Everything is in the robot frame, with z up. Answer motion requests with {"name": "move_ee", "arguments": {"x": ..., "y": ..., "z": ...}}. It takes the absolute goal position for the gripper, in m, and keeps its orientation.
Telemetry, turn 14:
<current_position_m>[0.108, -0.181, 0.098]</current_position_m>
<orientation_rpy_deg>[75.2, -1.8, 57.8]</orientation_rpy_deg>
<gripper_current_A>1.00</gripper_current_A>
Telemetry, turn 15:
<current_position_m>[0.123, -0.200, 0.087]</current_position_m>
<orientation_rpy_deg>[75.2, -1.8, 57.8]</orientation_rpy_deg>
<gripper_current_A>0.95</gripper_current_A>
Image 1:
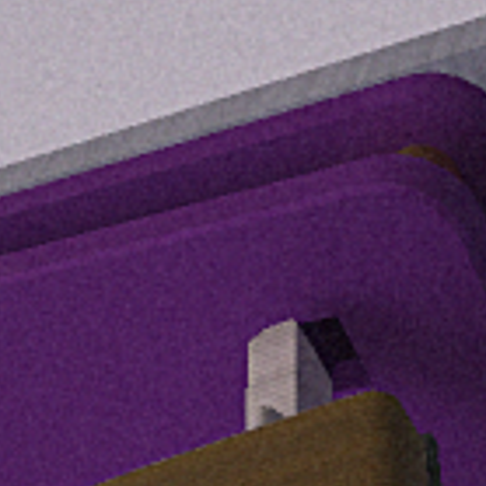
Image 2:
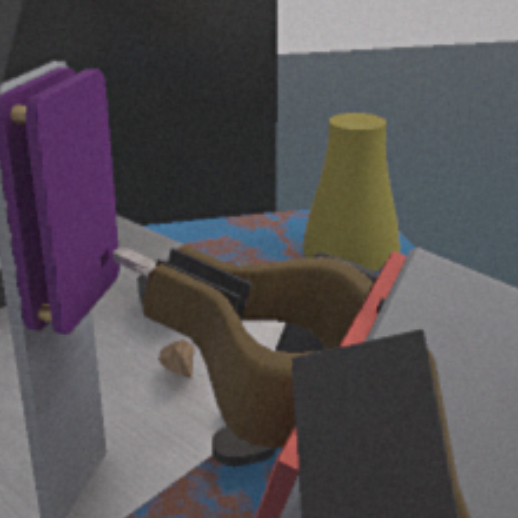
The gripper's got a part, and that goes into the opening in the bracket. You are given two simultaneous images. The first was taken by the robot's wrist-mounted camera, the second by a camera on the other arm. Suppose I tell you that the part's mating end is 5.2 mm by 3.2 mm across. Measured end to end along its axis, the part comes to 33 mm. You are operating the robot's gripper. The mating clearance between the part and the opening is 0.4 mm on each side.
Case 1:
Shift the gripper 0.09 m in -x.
{"name": "move_ee", "arguments": {"x": 0.033, "y": -0.200, "z": 0.087}}
